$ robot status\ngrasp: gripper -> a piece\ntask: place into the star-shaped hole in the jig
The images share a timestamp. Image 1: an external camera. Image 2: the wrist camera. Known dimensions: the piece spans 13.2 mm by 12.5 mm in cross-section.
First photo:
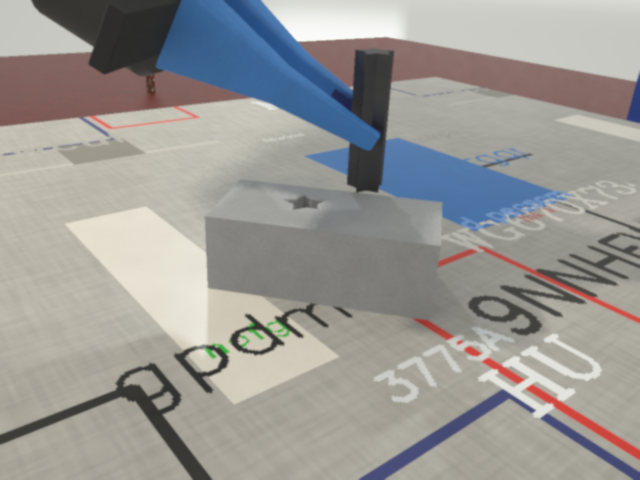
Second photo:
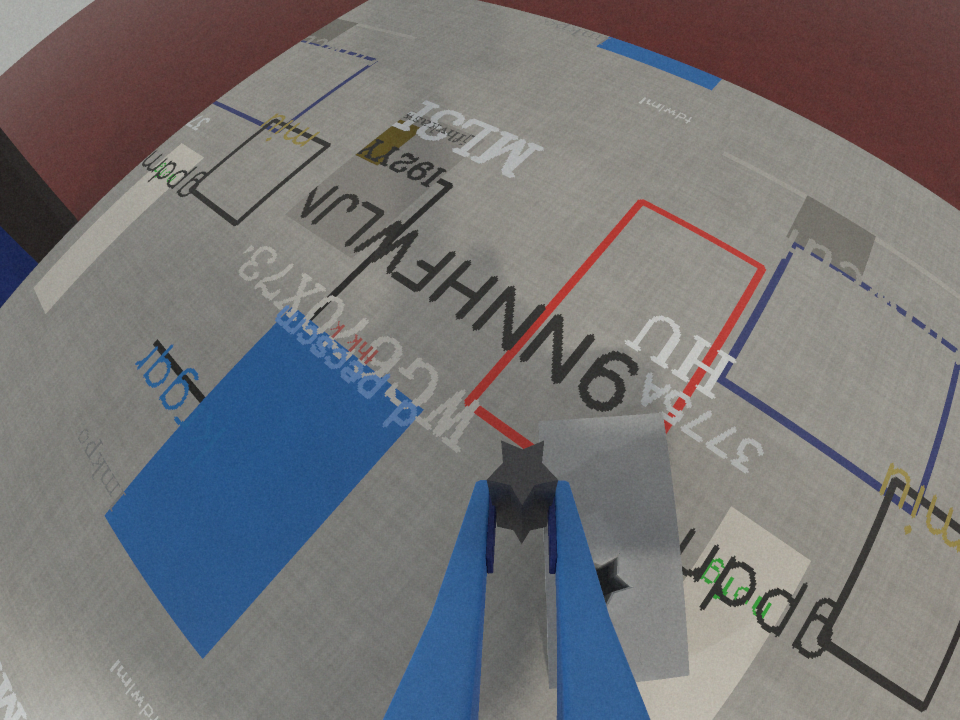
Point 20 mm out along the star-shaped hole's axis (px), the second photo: [611, 573]
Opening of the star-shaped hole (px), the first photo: [305, 202]
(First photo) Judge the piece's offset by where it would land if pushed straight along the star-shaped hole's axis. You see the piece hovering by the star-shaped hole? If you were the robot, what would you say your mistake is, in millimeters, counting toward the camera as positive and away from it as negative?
-17.7 mm
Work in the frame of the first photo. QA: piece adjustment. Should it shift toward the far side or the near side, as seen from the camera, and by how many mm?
Near side, 17.7 mm
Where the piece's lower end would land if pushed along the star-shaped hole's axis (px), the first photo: [365, 187]
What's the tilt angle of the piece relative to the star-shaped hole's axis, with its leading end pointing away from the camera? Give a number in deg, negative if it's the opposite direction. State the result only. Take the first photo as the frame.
2
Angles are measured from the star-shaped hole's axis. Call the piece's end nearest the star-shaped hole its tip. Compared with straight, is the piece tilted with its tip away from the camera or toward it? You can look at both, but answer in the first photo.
It's tilted with its tip away from the camera.
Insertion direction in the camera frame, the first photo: [-0.05, 0.90, 0.43]
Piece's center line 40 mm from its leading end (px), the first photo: [373, 76]
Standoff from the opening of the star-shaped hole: 0.4 mm
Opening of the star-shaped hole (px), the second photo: [602, 580]
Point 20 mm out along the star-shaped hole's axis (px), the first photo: [307, 145]
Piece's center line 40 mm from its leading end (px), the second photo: [522, 480]
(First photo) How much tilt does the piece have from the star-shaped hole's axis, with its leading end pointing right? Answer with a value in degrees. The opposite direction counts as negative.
0
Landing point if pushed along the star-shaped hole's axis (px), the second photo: [522, 519]
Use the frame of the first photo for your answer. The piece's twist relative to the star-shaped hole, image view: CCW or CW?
CW
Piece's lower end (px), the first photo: [365, 186]
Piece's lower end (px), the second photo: [521, 519]
